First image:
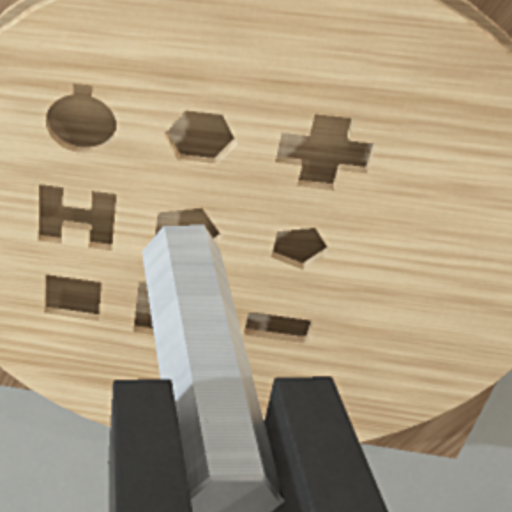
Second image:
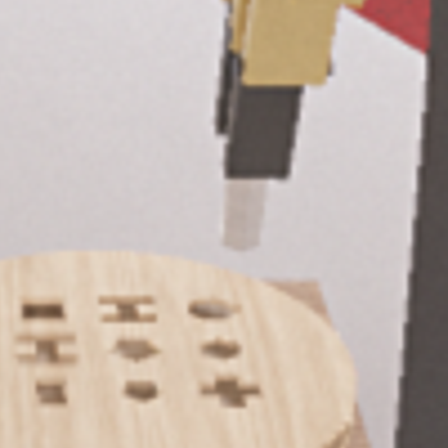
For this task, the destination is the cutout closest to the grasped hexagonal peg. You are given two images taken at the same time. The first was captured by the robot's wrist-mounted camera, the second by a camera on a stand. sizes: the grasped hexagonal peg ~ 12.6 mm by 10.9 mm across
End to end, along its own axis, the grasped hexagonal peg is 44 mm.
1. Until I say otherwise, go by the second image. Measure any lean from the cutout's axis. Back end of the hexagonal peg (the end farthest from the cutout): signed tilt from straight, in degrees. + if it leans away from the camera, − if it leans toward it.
-10.5°

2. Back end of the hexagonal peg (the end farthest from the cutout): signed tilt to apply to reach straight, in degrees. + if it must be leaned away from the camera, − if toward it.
10.5°

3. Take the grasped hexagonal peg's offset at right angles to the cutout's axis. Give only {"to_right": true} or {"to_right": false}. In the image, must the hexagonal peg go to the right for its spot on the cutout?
{"to_right": false}

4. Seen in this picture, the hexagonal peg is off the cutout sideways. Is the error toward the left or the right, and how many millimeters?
Toward the right, 2.7 mm

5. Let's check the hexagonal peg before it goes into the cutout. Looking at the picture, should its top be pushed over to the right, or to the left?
Left

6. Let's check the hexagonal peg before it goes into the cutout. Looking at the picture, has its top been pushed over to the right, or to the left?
Right

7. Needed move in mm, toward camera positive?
2.9 mm

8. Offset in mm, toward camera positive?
-2.9 mm

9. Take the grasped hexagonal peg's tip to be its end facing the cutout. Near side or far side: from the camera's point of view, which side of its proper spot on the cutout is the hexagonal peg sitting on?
Far side
